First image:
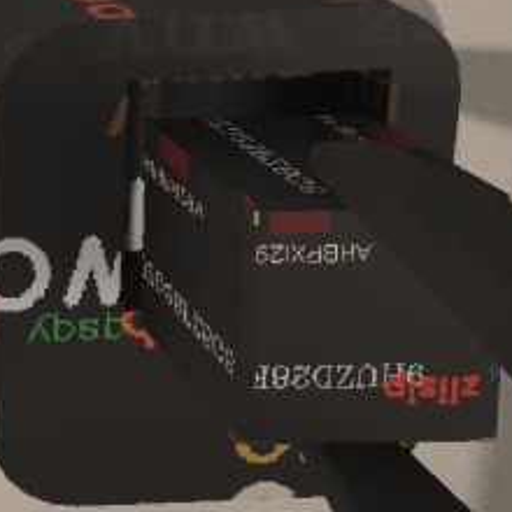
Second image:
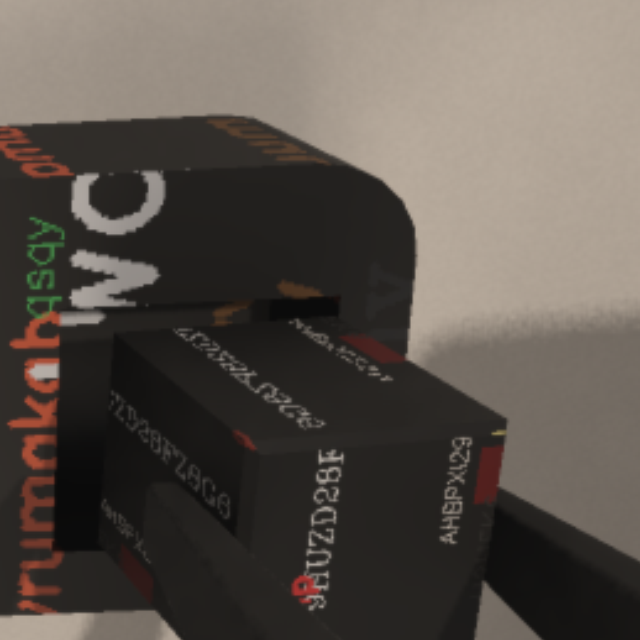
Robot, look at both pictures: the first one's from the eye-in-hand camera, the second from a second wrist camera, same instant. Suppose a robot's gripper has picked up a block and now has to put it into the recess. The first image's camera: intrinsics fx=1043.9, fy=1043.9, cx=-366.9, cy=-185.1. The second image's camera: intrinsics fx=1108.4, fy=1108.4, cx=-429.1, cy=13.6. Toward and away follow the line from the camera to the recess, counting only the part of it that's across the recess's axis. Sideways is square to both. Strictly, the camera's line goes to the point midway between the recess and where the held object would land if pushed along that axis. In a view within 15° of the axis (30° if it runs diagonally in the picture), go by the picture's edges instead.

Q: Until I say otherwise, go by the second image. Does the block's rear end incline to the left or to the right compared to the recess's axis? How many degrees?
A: right, 5 degrees

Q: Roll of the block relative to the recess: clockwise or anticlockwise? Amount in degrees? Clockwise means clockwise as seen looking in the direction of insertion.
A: clockwise, 2 degrees

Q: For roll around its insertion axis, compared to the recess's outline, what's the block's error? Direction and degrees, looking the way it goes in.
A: Clockwise 2°

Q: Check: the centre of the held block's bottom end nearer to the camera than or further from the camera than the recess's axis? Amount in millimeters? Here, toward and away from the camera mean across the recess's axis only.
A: nearer, 2.3 mm

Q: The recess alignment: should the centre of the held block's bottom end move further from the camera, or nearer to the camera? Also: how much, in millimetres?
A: further, 2.3 mm

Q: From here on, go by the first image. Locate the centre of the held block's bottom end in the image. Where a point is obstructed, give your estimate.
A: (247, 217)

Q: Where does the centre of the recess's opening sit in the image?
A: (251, 193)

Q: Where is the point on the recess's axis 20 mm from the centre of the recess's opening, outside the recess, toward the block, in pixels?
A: (367, 305)

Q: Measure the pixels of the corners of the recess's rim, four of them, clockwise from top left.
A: (127, 80), (392, 68), (370, 300), (118, 311)

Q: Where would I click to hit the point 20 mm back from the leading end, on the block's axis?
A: (368, 318)

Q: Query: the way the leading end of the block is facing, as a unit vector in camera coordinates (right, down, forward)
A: [0.02, -0.09, 1.00]

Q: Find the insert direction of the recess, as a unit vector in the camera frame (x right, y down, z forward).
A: [0.01, -0.20, 0.98]

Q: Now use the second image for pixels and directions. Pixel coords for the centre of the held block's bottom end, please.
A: (210, 426)

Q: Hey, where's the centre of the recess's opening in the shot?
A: (192, 427)

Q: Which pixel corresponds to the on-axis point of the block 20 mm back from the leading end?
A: (357, 550)

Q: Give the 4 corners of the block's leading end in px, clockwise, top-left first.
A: (116, 335), (320, 320), (298, 512), (101, 530)

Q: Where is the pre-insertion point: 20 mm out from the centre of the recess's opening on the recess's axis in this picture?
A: (308, 548)

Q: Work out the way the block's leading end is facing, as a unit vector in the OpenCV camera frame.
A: [-0.10, -0.19, 0.98]

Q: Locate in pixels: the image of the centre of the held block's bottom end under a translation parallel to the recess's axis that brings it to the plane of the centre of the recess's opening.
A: (189, 405)

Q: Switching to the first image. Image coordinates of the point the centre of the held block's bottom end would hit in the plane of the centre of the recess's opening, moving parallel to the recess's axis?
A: (228, 197)

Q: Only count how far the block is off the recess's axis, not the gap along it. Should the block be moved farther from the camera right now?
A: Yes
